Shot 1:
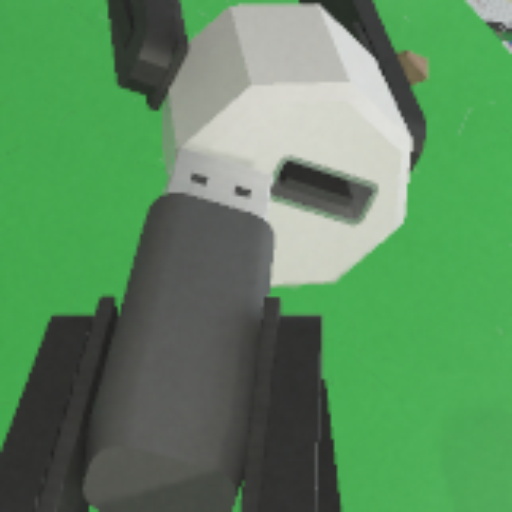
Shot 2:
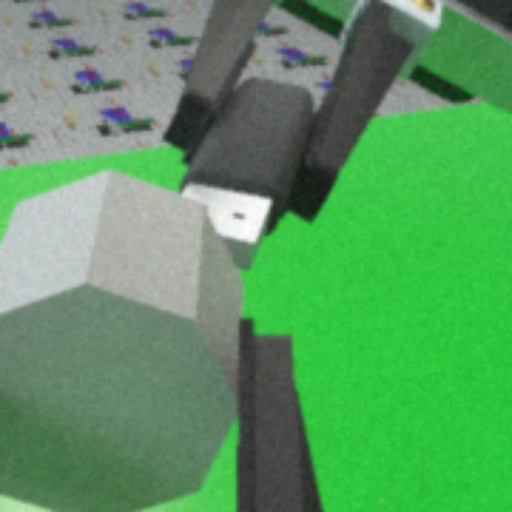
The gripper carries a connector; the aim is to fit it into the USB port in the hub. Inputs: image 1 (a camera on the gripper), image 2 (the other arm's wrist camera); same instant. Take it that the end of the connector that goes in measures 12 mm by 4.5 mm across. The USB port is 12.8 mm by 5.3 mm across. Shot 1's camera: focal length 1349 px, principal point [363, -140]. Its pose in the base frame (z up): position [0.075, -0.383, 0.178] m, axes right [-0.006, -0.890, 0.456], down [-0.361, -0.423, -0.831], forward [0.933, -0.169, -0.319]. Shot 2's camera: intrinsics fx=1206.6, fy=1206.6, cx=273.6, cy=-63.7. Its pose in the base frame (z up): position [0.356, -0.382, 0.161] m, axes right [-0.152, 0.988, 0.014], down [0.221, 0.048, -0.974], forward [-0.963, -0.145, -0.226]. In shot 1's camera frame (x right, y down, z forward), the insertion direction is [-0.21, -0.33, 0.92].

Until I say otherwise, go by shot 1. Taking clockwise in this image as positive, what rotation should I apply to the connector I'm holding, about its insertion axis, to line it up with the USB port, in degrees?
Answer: +7.6°
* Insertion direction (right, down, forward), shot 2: [0.02, 0.34, -0.94]
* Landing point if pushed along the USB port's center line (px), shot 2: [207, 263]
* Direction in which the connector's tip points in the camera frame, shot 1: [0.00, -0.33, 0.95]
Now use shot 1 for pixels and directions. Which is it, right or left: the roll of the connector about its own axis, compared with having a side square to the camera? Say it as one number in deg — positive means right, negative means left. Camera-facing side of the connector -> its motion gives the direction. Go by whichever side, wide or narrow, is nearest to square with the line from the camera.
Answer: 8.1
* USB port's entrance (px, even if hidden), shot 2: [92, 262]
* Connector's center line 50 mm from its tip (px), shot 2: [275, 102]
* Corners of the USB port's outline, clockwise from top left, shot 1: [286, 159], [374, 188], [356, 221], [268, 193]
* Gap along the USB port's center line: 3.6 mm
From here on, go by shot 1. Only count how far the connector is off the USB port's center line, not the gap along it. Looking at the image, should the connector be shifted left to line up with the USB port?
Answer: No
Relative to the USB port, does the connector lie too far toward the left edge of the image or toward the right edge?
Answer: It lies too far toward the left edge.
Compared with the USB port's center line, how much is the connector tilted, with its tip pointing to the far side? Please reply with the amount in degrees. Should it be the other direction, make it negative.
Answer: 3.0
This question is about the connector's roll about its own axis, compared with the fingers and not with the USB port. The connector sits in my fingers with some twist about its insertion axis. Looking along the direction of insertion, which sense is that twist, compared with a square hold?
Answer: Clockwise
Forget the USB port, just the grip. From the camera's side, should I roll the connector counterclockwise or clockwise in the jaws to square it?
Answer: counterclockwise
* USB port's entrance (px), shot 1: [322, 190]
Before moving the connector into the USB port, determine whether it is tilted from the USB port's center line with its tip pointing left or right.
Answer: Right
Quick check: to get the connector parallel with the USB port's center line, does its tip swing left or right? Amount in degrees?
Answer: Left, 11.8°
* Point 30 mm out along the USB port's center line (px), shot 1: [372, 346]
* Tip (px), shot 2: [208, 247]
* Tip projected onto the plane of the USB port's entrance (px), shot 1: [217, 159]
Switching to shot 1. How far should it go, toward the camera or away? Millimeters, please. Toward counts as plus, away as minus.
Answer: -8.9 mm
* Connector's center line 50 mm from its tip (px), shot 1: [160, 490]
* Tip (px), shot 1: [220, 174]
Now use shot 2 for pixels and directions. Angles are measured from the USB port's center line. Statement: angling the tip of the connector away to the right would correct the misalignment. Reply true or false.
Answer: true
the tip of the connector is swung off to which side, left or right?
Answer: left
